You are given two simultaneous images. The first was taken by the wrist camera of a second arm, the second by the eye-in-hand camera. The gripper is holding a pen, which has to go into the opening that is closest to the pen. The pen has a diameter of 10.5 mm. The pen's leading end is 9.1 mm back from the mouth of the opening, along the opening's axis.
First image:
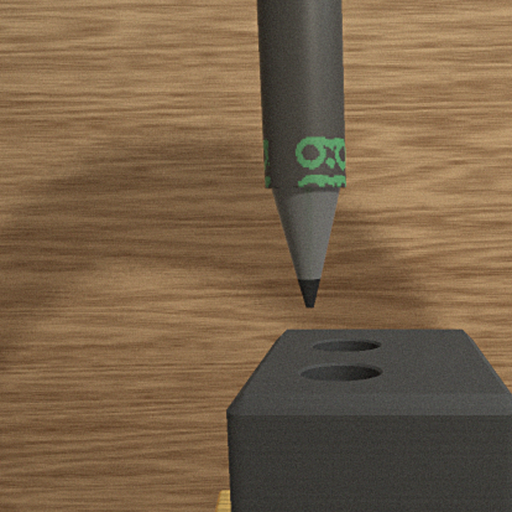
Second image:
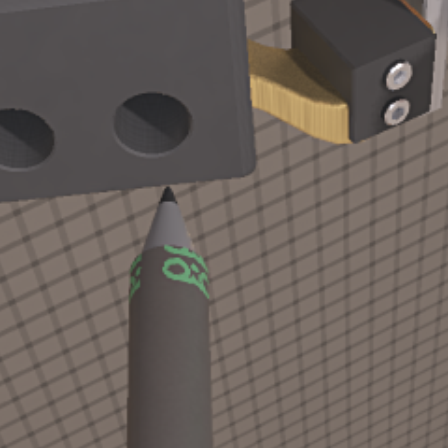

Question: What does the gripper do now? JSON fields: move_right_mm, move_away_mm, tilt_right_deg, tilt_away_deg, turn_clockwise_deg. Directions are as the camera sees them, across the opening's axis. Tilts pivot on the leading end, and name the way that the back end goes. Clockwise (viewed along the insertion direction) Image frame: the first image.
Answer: {"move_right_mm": 4.0, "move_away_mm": 1.4, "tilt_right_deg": 1, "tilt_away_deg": -1, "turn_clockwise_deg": 0}
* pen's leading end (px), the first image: (309, 307)
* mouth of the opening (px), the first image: (340, 371)
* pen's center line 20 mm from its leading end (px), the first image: (304, 152)
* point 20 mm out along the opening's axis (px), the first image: (338, 224)
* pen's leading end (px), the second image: (168, 189)
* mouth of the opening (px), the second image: (152, 125)
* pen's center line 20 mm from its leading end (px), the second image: (168, 297)
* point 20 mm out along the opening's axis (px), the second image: (152, 226)
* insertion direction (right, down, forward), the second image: [0.00, -0.83, 0.56]
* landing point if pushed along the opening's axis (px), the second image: (167, 145)
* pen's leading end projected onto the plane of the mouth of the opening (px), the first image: (311, 374)

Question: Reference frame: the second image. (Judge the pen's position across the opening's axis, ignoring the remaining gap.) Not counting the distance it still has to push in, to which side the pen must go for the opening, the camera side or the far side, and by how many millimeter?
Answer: To the camera side, 3.7 mm.

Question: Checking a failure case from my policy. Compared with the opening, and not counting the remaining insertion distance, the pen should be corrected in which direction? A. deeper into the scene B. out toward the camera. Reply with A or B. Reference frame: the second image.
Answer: B
